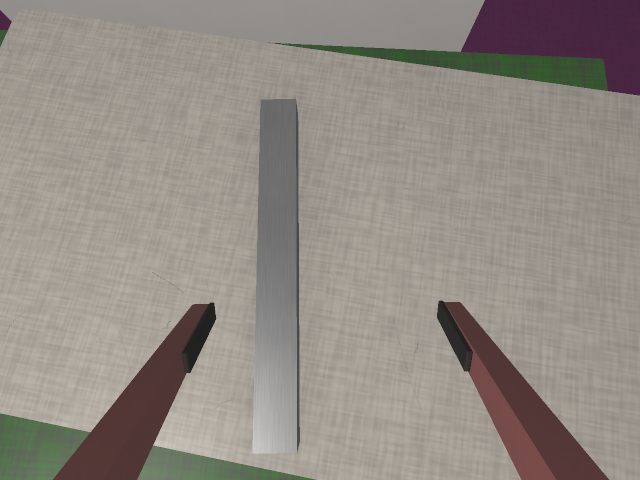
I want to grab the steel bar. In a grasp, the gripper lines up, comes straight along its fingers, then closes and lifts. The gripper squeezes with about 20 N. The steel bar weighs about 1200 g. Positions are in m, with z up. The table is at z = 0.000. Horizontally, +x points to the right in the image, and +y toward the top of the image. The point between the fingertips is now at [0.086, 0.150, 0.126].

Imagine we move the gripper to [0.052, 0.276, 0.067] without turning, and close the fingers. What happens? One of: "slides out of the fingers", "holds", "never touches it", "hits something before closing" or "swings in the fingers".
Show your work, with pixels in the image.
Open fingertips: [201, 110] and [338, 108]
Their height above the table: 0.067 m
Way in: clear.
Between the pads: nothing. They close 0.050 m short of it.
Answer: never touches it

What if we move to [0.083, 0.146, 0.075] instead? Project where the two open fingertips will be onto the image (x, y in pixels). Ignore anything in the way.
[235, 324] and [401, 323]

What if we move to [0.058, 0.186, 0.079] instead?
[192, 247] and [353, 246]

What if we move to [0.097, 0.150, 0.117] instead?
[248, 311] and [457, 310]

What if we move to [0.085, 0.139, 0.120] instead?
[214, 338] and [431, 337]
